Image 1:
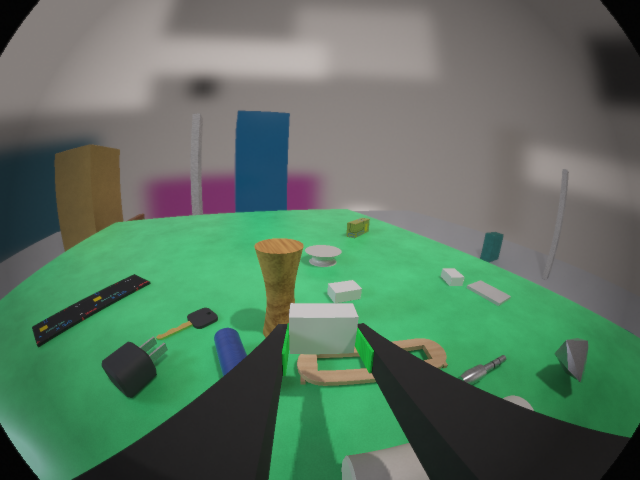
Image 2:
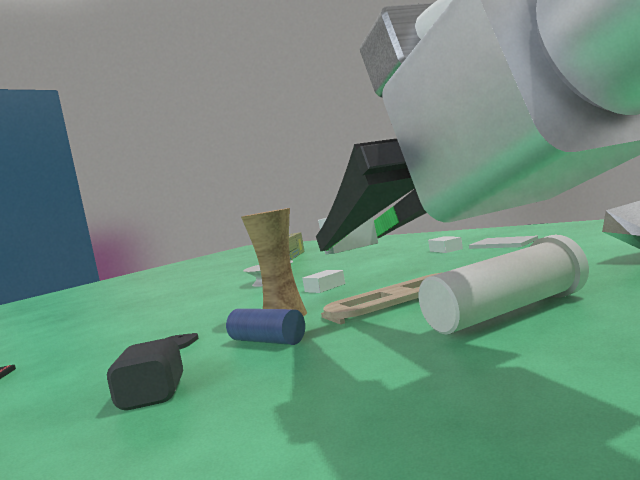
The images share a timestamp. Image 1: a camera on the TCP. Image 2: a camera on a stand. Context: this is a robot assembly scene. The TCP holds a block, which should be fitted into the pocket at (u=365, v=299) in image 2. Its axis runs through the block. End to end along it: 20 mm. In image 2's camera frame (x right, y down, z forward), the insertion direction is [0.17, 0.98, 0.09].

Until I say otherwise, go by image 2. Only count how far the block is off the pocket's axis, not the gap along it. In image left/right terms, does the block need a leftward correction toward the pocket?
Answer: No

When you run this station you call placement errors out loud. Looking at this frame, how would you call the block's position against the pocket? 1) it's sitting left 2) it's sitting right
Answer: 1

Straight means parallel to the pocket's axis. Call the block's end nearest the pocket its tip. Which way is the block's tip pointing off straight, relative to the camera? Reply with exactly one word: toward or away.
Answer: toward

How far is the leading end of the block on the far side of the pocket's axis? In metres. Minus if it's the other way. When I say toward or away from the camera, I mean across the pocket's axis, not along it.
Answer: -0.0287

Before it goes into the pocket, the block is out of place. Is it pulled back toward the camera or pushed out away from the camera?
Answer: Pulled back

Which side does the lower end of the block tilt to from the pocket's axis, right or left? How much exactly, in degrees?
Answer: right, 1.9°

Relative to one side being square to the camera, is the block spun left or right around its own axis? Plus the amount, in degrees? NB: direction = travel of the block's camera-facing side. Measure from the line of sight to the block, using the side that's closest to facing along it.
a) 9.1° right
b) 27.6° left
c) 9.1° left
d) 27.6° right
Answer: d
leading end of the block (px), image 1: [321, 346]
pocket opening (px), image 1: [341, 361]
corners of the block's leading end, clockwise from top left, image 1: [291, 338], [349, 338], [353, 353], [289, 354]
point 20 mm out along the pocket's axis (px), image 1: [344, 338]
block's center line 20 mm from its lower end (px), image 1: [323, 310]
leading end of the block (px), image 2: [351, 249]
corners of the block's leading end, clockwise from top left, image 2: [325, 254], [367, 244], [378, 243], [334, 253]
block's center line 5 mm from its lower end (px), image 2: [350, 240]
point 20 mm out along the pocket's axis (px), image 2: [360, 268]
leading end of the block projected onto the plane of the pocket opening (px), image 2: [362, 311]
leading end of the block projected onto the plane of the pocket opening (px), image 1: [318, 391]
